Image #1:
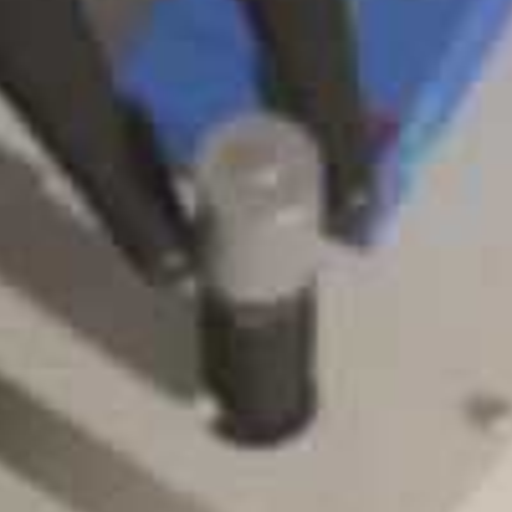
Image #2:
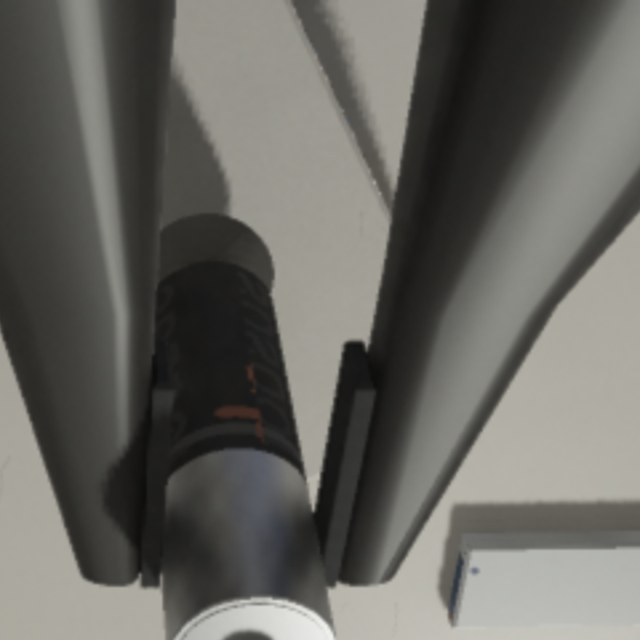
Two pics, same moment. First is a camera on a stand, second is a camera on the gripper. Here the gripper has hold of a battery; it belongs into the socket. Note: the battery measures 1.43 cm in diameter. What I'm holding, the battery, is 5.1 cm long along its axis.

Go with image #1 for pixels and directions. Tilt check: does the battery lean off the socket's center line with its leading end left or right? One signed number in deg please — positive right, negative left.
-2

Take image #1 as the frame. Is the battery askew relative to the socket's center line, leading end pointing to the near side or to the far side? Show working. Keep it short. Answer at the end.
If it were straight, the battery would be seen about 35° from end-on
It's seen about 27° from end-on
Its back end leans 35 - 27 = 8° to the near side, so its leading end points to the far side
Answer: far side
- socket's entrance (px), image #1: (258, 398)
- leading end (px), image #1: (257, 372)
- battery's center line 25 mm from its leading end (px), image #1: (257, 274)
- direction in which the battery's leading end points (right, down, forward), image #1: [-0.11, 0.38, 0.92]
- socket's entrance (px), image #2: (203, 280)
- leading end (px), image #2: (208, 316)
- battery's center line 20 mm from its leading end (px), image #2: (223, 433)
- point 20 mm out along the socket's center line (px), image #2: (218, 366)
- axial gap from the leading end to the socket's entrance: 7.1 mm
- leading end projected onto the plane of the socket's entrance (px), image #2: (203, 288)
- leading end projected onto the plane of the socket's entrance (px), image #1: (260, 404)

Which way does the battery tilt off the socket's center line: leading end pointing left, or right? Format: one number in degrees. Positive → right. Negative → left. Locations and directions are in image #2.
1

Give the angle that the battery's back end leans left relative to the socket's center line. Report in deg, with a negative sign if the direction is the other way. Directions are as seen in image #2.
1
